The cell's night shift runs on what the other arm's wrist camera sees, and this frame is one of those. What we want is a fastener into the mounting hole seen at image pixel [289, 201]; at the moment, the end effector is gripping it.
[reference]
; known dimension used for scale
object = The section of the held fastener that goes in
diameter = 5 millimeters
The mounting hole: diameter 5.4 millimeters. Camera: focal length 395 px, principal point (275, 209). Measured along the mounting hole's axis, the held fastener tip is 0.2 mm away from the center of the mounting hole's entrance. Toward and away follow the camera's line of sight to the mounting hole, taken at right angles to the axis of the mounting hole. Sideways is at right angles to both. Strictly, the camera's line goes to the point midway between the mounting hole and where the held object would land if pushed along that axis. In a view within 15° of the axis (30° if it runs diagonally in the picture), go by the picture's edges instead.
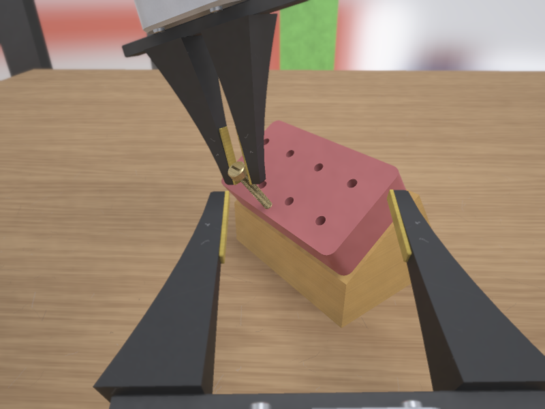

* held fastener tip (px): (268, 205)
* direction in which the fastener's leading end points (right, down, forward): [0.46, 0.52, 0.72]
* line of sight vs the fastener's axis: 45.1°
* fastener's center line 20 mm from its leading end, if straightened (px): (249, 184)
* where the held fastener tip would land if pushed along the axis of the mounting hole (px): (268, 205)
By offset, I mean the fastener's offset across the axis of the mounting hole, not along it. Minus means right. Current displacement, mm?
10.0 mm
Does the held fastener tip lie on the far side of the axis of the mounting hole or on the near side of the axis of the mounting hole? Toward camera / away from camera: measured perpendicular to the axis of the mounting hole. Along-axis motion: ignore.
far side
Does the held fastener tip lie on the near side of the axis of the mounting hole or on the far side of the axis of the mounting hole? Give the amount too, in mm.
7.6 mm to the far side
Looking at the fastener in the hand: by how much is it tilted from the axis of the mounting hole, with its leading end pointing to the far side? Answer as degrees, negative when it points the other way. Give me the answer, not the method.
0.9
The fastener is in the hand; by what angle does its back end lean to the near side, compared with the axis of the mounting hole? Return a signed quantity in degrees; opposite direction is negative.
0.9
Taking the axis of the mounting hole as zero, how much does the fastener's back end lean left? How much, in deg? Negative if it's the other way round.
-0.1
